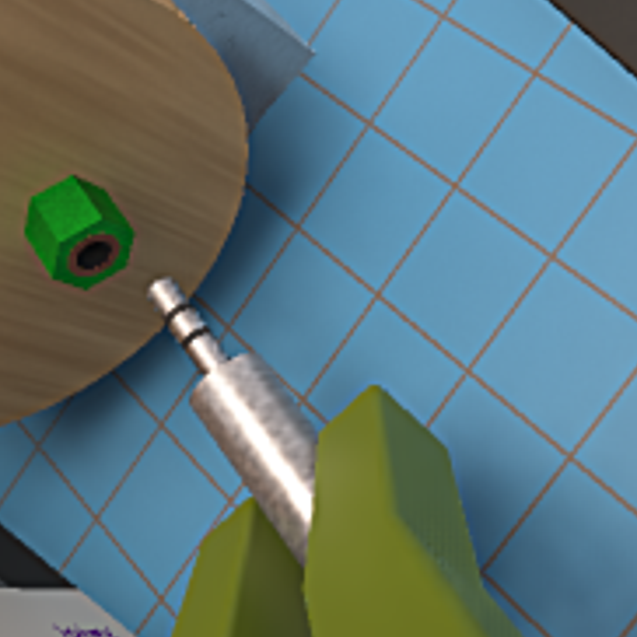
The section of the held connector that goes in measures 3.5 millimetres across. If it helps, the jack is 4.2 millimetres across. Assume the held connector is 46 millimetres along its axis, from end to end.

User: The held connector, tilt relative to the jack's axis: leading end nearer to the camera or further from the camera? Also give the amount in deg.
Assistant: 10.8° nearer

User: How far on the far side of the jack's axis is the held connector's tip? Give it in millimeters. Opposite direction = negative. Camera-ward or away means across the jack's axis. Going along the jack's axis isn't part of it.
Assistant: 4.0

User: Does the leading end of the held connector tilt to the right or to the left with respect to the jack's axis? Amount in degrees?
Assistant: 0.8° left

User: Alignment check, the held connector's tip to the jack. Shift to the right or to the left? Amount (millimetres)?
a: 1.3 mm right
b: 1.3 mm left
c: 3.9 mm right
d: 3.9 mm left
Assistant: d

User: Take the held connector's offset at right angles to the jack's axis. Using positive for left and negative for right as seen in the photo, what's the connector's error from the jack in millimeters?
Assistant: -3.9 mm

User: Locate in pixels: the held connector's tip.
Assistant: x=158, y=284

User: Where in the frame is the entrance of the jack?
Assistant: x=94, y=255

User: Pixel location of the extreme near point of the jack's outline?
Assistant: x=86, y=244

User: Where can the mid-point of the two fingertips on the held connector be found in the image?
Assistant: x=322, y=498

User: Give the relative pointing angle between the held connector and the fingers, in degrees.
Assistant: 55.2

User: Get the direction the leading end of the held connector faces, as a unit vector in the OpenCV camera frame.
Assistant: [-0.58, -0.75, 0.31]

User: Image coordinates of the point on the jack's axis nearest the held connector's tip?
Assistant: x=114, y=285

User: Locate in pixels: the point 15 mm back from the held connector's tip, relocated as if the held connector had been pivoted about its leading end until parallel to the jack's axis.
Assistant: x=223, y=379

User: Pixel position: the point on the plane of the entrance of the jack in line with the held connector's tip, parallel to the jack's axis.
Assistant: x=137, y=255

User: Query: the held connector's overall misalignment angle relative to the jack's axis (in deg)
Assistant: 10.9
